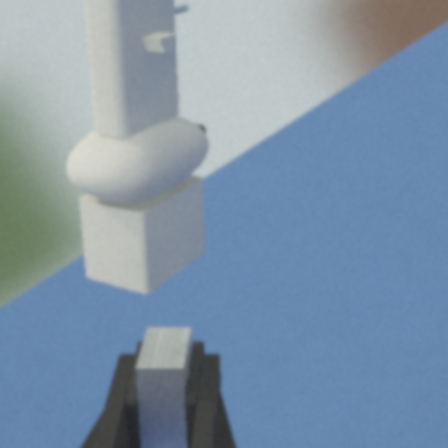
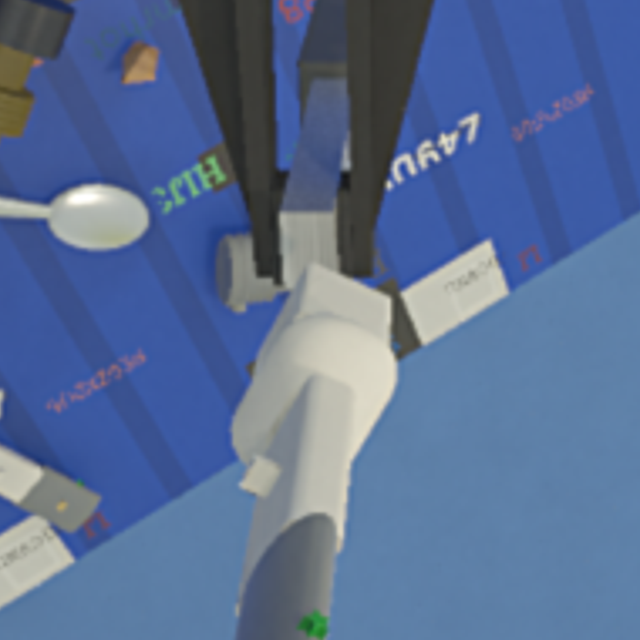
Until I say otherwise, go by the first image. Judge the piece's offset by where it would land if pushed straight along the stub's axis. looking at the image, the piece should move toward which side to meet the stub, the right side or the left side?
the right side

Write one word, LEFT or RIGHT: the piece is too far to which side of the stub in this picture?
LEFT

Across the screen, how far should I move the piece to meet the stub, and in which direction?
2.2 mm to the right

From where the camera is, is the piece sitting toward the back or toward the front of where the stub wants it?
back

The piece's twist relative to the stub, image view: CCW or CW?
CW

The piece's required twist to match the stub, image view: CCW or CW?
CCW
